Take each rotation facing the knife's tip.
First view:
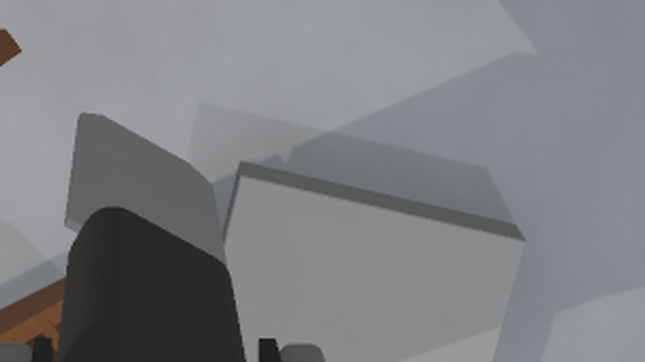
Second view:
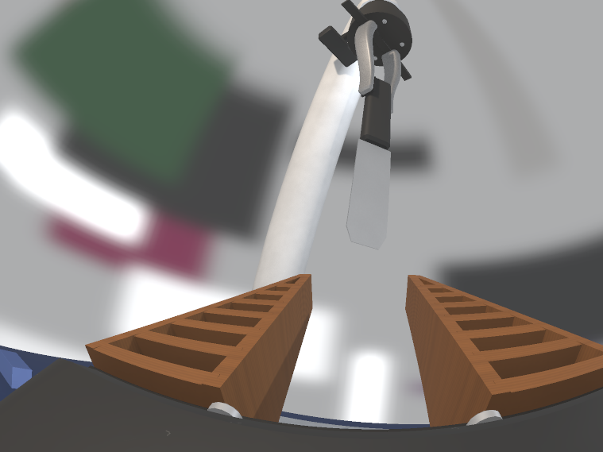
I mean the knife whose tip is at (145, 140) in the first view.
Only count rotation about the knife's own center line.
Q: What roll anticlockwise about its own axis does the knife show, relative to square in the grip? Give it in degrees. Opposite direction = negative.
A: 29
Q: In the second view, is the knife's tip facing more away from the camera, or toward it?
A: Toward
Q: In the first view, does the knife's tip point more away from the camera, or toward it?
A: Away
